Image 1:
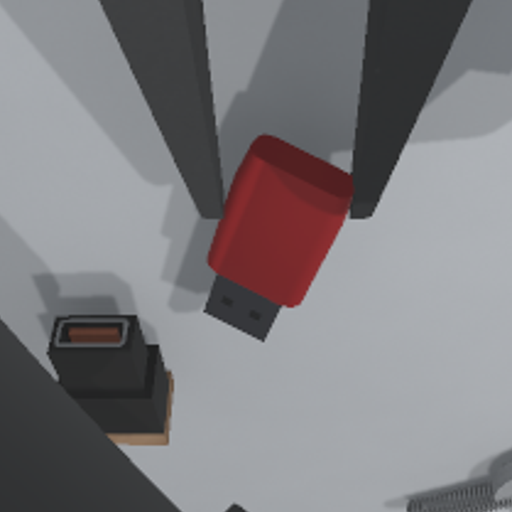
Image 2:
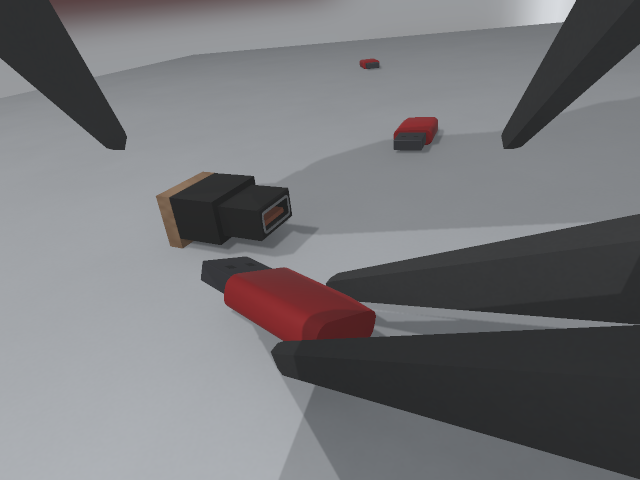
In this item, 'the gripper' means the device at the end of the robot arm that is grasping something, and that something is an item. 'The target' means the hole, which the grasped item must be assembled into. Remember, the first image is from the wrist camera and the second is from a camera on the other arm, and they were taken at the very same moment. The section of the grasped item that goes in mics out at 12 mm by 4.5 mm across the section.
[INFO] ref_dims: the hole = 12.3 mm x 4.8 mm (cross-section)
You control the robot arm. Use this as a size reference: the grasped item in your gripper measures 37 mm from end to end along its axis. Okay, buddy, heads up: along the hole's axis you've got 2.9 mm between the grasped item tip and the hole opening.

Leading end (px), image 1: (237, 319)
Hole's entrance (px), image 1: (91, 332)
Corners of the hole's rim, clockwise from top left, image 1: (63, 322), (124, 322), (121, 343), (58, 343)
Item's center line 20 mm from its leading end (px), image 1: (269, 244)
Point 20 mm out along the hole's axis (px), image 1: (63, 260)
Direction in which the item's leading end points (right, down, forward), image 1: [-0.31, 0.55, 0.78]
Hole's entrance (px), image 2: (276, 213)
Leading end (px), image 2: (224, 267)
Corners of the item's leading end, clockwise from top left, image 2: (202, 260), (246, 255), (244, 274), (199, 280)
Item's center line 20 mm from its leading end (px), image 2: (283, 298)
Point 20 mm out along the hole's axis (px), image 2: (343, 221)
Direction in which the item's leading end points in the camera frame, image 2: [-0.72, -0.27, 0.65]
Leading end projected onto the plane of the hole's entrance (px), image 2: (214, 265)
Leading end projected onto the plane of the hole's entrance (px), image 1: (238, 329)
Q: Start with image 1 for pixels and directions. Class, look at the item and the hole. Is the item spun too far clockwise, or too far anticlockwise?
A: clockwise
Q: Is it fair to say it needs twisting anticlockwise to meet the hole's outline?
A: Yes
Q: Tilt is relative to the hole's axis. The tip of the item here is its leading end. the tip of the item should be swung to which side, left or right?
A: right
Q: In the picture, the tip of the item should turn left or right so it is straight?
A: right
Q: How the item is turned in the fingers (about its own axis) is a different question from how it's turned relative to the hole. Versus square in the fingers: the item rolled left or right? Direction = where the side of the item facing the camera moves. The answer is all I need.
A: Left
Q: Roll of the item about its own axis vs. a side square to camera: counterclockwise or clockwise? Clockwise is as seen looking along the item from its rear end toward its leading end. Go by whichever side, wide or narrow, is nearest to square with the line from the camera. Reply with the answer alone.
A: Clockwise
